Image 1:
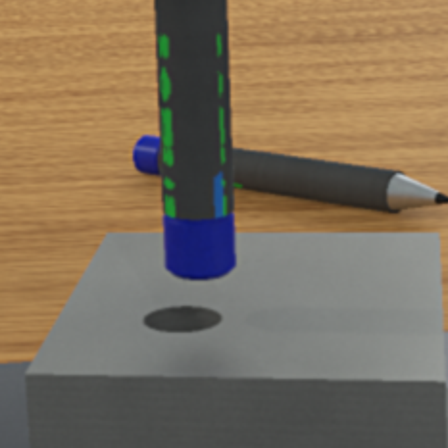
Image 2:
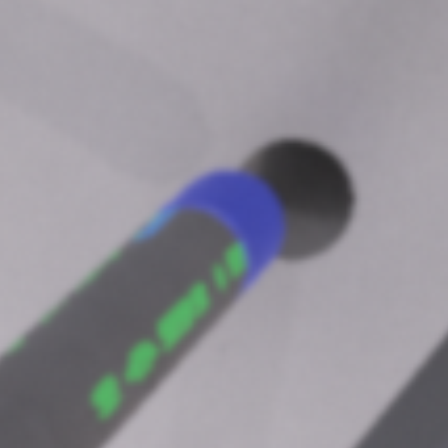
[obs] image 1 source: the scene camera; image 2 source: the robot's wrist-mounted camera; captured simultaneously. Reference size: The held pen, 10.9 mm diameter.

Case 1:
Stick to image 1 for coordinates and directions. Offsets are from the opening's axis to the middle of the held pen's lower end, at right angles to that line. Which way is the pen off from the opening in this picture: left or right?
right
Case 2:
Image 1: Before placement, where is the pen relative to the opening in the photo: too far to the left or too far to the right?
It's too far to the right.
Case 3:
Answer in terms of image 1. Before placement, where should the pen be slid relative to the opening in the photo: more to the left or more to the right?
It should be slid more to the left.
